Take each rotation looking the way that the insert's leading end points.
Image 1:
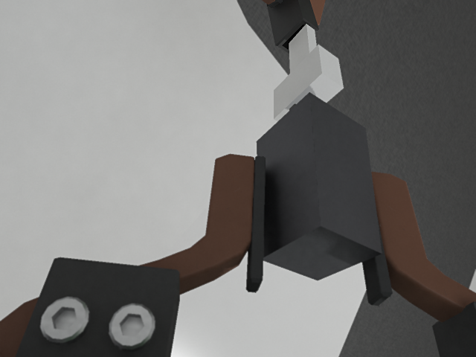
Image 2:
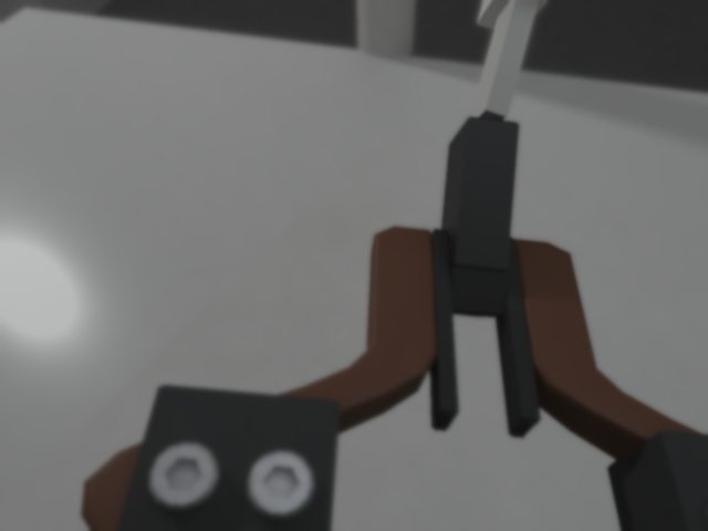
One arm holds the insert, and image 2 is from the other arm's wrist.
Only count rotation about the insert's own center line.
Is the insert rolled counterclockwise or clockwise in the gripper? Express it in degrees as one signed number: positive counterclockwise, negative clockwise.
-27

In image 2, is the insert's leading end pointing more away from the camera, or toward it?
toward
